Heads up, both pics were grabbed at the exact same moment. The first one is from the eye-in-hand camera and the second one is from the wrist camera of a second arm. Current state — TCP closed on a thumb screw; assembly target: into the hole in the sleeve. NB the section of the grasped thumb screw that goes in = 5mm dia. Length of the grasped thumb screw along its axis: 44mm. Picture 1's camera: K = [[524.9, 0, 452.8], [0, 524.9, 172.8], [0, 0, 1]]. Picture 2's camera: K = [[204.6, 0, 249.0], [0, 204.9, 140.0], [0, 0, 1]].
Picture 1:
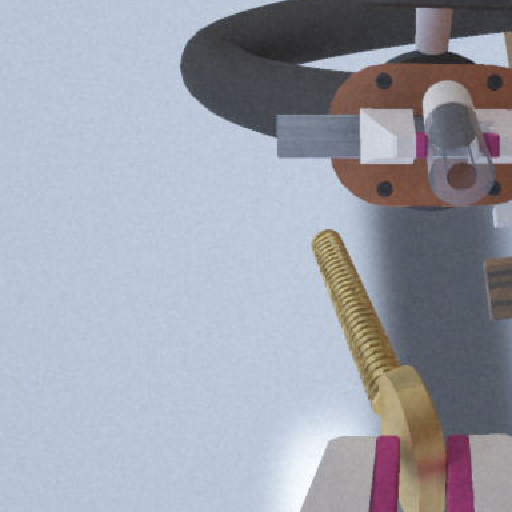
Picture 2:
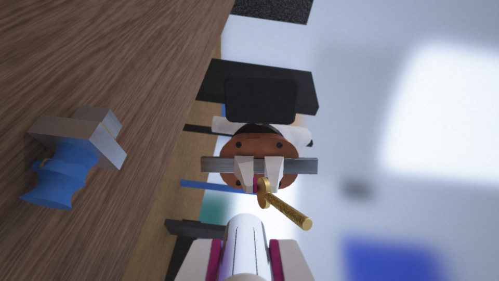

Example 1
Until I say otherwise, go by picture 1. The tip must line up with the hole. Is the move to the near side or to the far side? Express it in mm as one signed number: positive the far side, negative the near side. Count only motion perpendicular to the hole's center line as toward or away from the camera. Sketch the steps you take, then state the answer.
Picture 1: tip at [325, 241], hole at [462, 176]
Picture 2: tip at [307, 224], hole at [245, 232]
Let g be the gap along the axis, d the offset away from picture 1's camera, and s the offset to the right in picture 1
s ≈ -23.0 mm
In picture 1 it looks 5.8 mm out along the axis: 0.47 g + 0.85 d + 0.22 s = 5.8
In picture 2 it looks 2.4 mm out along the axis: 0.5 g - 0.86 d - 0.03 s = 2.4
Solving: g = 13.0 mm, d = 5.6 mm
Answer: -5.6

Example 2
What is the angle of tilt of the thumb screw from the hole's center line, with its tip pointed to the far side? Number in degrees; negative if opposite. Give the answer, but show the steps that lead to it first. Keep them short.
If it were straight, the thumb screw would be seen about 35° from end-on
It's seen about 37° from end-on
Its rear end leans 37 - 35 = 2° to the far side, so its tip points to the near side
Answer: -2

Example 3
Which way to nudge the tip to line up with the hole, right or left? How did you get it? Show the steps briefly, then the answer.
Tip at [325, 241], hole at [462, 176]
Gap along the axis ≈ 13.2 mm
Pushed straight in, it lands at [335, 200]
Its miss has a component of 126.1 px left
Scale that way ≈ 5.47 px/mm
Offset = 126.1 / 5.47 = 23.1 mm
Answer: Right
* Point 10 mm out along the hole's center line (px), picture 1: [467, 204]
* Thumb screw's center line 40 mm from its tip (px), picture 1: [416, 458]
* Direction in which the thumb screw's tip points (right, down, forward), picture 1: [-0.42, -0.45, 0.79]
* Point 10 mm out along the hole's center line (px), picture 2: [245, 216]
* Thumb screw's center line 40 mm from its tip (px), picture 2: [262, 192]
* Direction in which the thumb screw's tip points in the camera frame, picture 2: [0.37, 0.07, -0.93]
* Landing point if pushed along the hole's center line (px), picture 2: [320, 246]
